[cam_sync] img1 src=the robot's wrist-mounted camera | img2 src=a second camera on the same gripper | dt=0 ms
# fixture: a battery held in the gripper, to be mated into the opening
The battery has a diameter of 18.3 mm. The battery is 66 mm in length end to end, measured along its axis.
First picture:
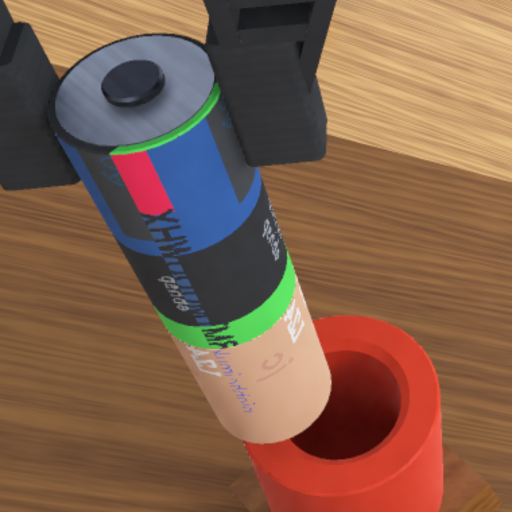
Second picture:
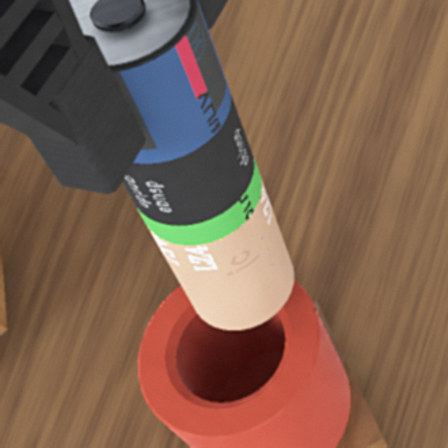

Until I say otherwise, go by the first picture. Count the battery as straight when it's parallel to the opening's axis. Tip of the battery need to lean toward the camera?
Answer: No
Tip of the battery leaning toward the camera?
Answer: Yes
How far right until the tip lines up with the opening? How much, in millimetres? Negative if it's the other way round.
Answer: 9.6
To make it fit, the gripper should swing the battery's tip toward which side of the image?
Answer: Left
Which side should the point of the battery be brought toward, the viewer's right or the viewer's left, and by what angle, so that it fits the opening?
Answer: The viewer's left, 4°
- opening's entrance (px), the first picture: (339, 398)
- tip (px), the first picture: (273, 390)
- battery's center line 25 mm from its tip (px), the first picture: (232, 301)
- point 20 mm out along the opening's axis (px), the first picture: (326, 332)
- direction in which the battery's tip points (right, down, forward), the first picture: [0.05, 0.64, 0.77]
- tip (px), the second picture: (243, 283)
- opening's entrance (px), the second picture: (228, 344)
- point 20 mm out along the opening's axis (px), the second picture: (193, 296)
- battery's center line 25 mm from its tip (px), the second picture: (206, 204)
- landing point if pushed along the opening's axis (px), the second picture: (249, 293)
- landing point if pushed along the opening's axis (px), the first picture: (277, 402)
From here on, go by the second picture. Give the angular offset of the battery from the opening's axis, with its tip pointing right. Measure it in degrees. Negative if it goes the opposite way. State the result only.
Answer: -2
